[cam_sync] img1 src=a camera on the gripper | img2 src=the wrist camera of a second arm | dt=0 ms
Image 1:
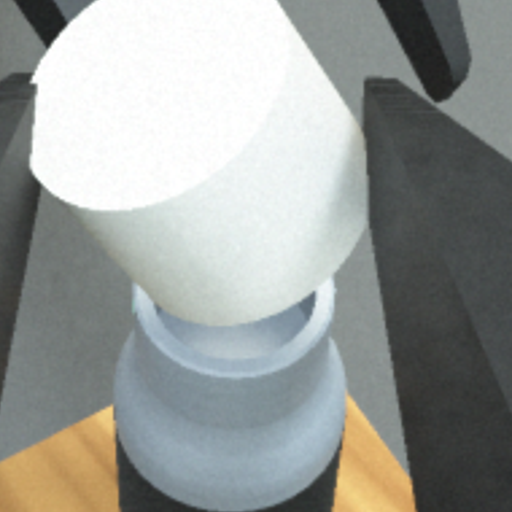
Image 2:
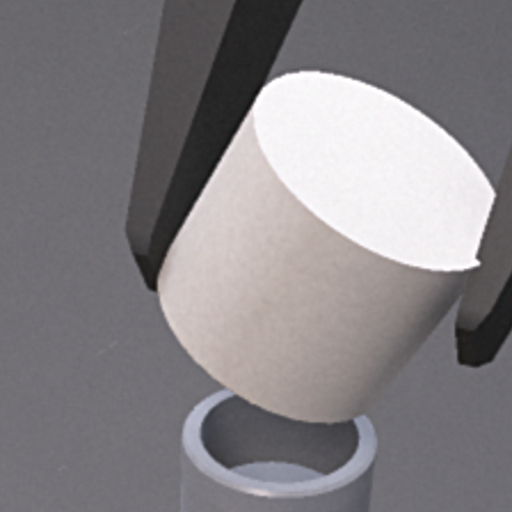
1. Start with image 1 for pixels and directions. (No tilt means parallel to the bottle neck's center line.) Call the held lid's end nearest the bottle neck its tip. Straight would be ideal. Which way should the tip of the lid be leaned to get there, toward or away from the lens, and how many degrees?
Toward the lens, 3.0°
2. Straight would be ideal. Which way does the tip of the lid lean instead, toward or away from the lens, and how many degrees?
Away from the lens, 3.0°
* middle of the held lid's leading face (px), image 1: (249, 205)
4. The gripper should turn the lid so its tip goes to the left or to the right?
So the tip goes to the left.
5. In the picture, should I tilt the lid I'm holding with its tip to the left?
Yes
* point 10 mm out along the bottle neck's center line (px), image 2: (284, 354)
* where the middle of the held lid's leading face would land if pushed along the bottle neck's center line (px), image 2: (267, 433)
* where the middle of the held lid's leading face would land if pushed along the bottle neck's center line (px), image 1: (245, 283)
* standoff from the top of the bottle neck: 13 mm
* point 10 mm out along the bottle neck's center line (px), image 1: (236, 230)
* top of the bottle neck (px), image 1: (234, 287)
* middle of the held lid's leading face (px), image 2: (273, 325)
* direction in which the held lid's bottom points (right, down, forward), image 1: [0.43, 0.57, 0.70]
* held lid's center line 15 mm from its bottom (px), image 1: (181, 119)
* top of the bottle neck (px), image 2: (279, 433)
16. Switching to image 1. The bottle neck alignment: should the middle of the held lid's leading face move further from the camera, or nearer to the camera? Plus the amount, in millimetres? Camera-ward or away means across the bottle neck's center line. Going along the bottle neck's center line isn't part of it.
nearer, 1 mm
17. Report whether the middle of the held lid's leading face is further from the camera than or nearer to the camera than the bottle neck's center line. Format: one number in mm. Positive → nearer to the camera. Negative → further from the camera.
-1
